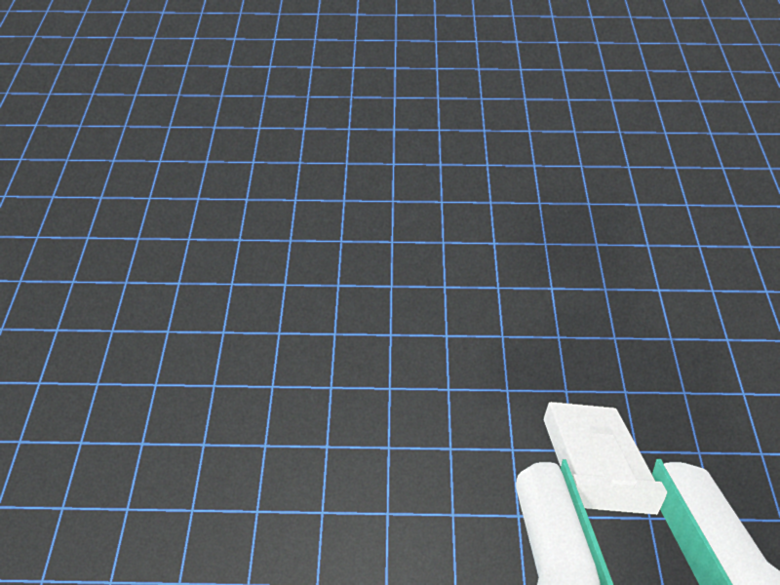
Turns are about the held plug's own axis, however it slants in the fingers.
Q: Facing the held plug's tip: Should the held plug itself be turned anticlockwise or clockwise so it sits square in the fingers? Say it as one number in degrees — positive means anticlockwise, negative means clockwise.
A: -7
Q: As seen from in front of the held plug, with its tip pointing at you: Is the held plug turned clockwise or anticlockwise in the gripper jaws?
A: anticlockwise
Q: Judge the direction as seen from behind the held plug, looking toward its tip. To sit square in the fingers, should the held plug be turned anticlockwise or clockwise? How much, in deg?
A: anticlockwise, 7°
